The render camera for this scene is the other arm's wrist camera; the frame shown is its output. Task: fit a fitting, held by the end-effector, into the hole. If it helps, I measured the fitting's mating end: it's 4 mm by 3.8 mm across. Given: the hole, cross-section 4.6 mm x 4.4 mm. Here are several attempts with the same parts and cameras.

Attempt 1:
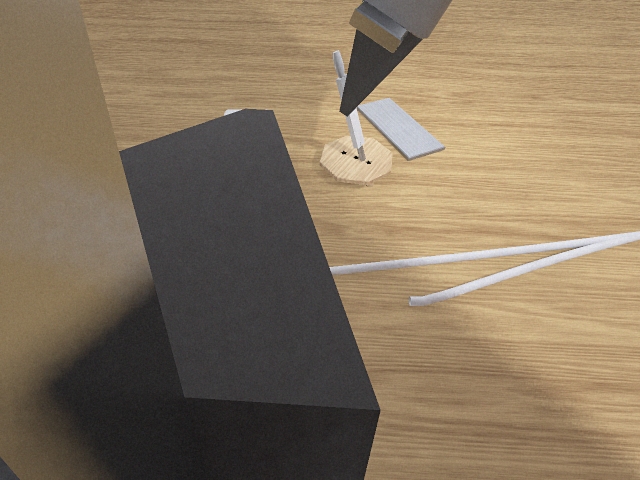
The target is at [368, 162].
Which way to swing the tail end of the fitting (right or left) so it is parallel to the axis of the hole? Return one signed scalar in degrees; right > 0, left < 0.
19.2

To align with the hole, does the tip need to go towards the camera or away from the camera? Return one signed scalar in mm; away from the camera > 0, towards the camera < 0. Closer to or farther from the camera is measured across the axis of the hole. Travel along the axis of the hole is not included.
-0.5

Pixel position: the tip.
[362, 160]

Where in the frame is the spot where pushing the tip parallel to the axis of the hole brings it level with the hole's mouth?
[362, 161]

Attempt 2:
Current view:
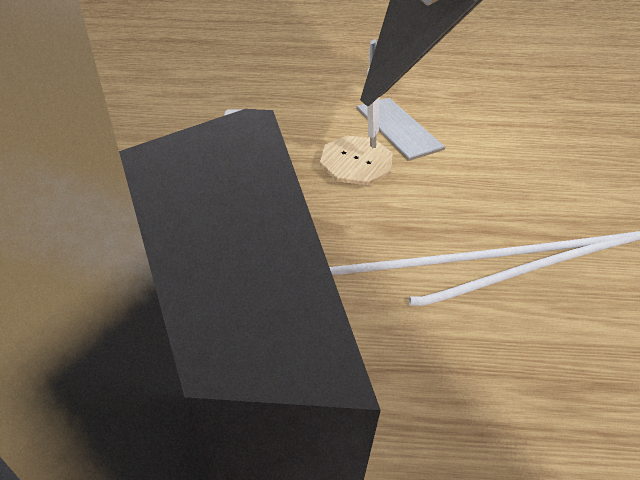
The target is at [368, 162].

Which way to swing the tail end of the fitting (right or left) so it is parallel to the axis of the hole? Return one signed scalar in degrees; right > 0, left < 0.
6.5

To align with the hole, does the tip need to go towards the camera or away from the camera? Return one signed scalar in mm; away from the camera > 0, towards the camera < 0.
-3.1

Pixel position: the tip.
[373, 146]

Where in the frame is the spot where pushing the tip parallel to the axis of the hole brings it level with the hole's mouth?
[371, 159]

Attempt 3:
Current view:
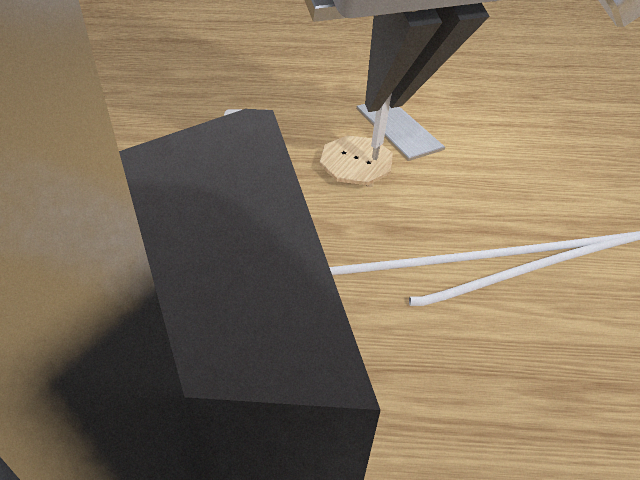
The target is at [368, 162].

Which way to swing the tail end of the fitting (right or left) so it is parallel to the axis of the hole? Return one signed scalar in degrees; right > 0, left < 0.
0.0

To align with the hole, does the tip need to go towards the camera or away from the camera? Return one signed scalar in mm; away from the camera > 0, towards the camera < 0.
1.5

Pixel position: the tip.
[374, 158]

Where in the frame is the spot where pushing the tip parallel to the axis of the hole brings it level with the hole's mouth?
[373, 164]

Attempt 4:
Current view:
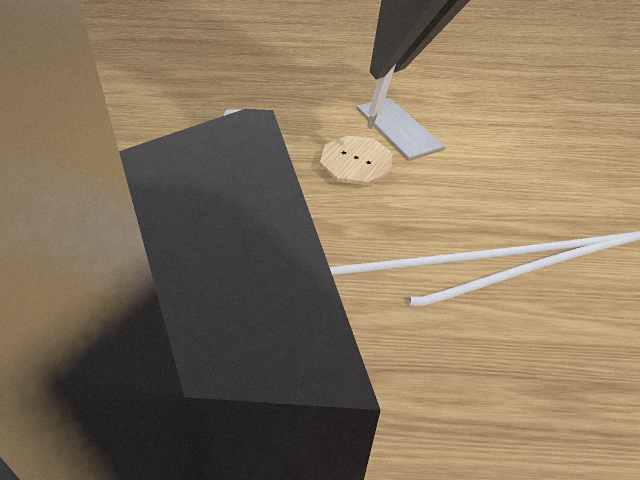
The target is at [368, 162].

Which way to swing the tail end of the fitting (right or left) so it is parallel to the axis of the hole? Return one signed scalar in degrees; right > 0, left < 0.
-7.4

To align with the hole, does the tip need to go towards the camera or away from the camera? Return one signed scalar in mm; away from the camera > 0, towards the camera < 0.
-1.0

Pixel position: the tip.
[370, 127]

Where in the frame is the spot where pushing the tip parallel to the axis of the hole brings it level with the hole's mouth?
[365, 161]

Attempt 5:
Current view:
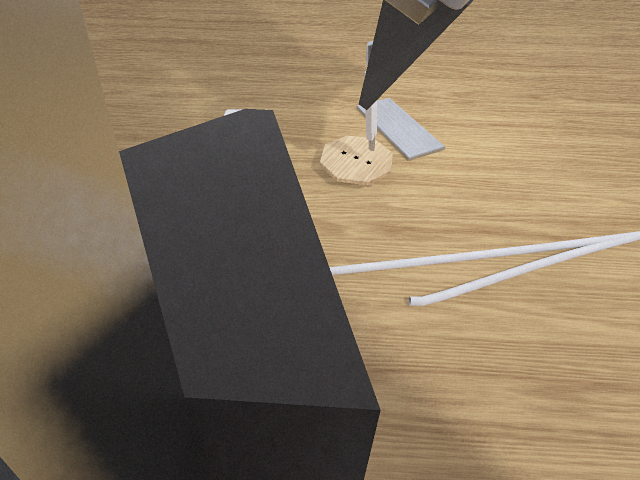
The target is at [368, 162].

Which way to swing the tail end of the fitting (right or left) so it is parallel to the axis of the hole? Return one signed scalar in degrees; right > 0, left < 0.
7.1

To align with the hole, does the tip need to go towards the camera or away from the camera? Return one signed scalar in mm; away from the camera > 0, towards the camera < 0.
0.4

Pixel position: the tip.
[372, 149]

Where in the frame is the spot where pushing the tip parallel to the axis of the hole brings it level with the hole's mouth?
[370, 163]
